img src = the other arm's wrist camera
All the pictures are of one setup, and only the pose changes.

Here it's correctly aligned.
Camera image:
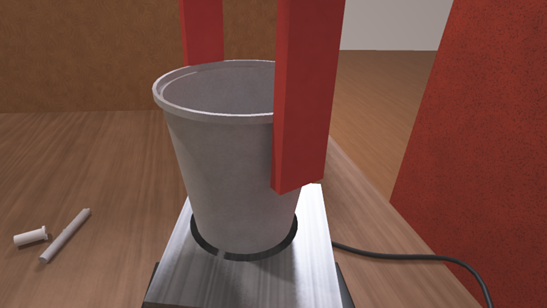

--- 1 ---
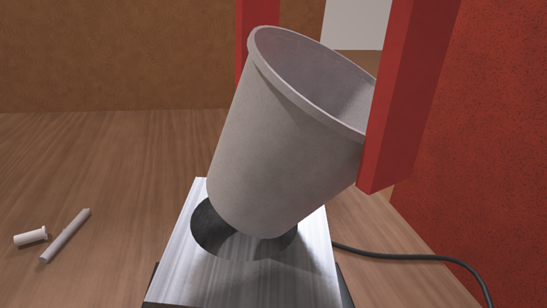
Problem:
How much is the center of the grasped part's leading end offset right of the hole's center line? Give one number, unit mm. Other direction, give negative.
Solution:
2.5
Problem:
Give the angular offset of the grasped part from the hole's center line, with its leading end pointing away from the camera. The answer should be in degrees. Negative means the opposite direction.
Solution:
10
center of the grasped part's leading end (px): (250, 195)
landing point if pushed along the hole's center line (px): (250, 216)
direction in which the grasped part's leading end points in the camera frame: [-0.43, 0.72, 0.55]
